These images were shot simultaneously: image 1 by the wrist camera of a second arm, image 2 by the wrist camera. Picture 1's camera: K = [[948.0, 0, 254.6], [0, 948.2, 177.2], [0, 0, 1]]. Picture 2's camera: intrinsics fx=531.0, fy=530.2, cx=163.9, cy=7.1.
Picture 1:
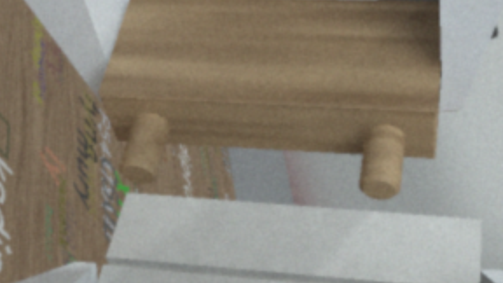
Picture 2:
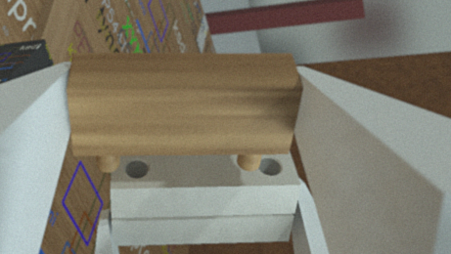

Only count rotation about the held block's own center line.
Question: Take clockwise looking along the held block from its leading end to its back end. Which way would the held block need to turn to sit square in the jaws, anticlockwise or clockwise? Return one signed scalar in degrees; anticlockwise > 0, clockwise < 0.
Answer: 3

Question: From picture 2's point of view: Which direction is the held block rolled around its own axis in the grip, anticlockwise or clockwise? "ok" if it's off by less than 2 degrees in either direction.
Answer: anticlockwise

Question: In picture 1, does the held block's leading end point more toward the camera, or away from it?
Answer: toward
